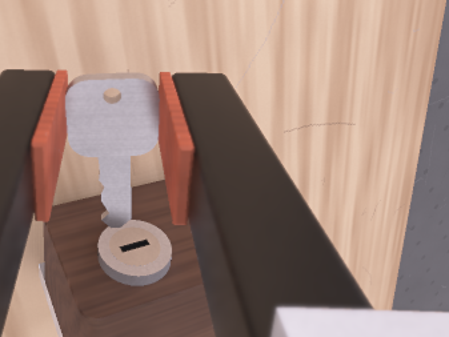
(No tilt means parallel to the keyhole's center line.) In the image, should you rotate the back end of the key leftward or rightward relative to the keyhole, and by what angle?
Rightward, 3°
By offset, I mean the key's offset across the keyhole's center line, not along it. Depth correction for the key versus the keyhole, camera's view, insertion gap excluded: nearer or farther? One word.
farther
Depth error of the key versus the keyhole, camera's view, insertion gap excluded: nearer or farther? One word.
nearer
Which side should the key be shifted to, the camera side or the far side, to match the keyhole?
The far side, 2.7 mm.
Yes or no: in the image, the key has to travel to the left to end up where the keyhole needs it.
No
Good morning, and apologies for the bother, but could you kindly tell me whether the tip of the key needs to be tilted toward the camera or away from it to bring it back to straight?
Toward
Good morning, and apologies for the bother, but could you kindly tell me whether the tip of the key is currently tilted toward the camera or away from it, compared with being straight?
Away
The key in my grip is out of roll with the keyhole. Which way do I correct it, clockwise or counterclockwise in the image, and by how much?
Counterclockwise, by 21°.
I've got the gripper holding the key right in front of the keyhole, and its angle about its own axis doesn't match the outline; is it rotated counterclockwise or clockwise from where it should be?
It's rotated 21° clockwise from where it should be.
